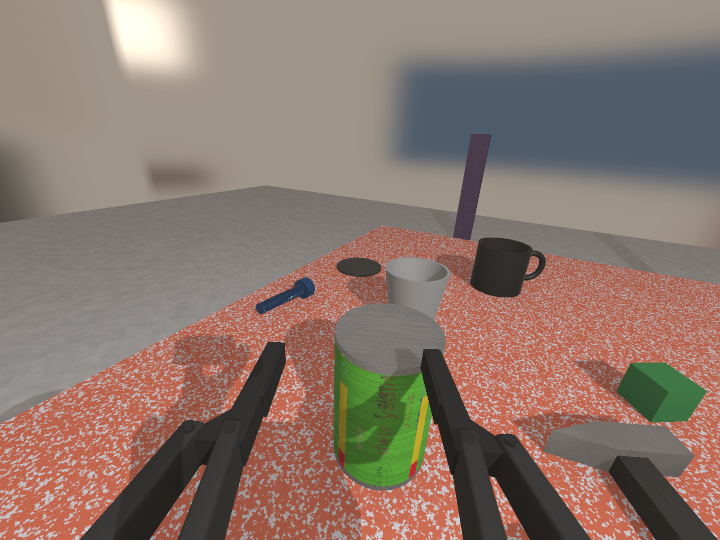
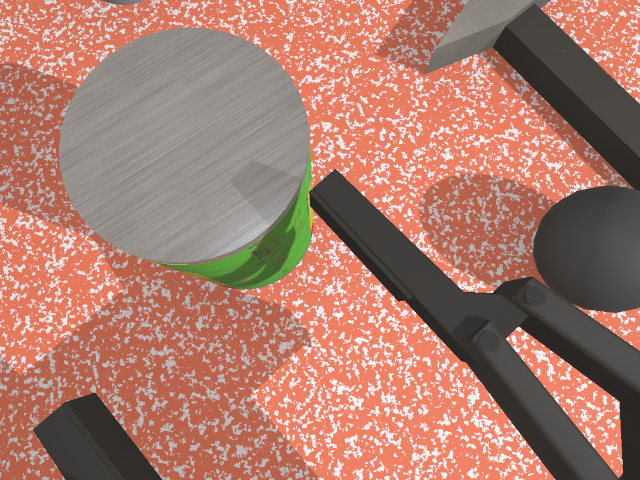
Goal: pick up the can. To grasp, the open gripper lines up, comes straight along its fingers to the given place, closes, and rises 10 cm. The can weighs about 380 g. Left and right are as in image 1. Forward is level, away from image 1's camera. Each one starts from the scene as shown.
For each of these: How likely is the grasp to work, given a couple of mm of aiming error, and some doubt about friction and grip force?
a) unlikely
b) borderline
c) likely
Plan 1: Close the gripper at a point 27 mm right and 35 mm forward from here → a
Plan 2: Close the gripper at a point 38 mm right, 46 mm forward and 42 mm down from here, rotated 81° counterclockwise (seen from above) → a
